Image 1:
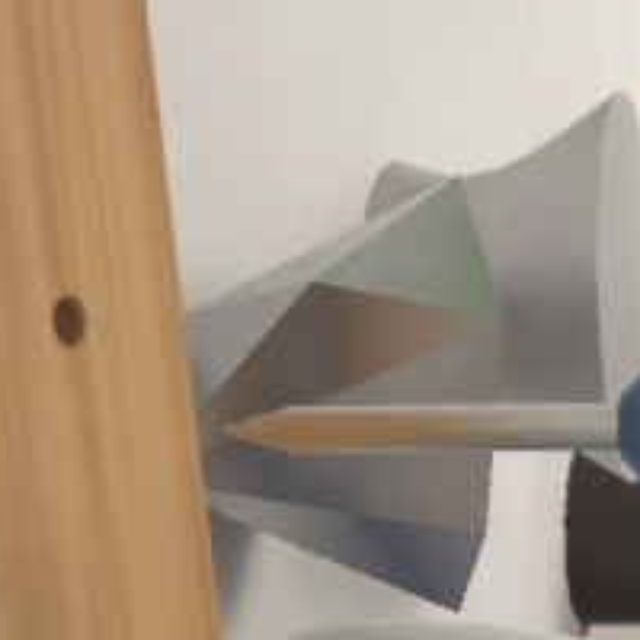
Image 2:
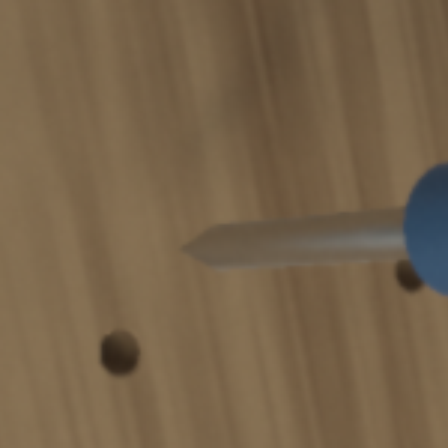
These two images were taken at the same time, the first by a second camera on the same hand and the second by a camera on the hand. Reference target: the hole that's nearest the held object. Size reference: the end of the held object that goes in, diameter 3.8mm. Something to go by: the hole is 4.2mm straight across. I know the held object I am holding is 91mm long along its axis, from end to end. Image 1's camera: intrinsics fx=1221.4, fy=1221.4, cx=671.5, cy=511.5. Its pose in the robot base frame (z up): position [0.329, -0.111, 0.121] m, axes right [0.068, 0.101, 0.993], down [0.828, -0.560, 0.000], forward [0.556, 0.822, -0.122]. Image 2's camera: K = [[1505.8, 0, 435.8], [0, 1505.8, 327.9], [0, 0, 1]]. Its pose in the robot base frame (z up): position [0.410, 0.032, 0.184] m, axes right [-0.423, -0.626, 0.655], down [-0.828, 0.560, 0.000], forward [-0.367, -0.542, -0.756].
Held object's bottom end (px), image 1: (226,430)
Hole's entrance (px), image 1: (71,322)
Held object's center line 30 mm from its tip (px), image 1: (584,427)
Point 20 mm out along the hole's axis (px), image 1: (302,318)
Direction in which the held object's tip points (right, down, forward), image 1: [-0.99, 0.00, 0.12]
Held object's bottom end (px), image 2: (183,249)
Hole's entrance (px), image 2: (121,352)
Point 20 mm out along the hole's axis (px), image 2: (241,355)
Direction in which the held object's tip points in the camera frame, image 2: [-0.65, 0.00, 0.76]
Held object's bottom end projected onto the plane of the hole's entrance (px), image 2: (109,255)
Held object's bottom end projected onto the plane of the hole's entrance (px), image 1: (79,431)

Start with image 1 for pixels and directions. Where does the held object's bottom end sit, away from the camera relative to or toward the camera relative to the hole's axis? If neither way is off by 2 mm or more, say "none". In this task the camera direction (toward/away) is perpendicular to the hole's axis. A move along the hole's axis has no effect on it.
none

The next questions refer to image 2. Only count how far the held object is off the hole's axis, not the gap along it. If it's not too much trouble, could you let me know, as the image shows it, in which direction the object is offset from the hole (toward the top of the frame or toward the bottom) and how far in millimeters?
Toward the top of the frame, 9.0 mm

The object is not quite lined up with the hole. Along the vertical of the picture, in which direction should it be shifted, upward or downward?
Downward
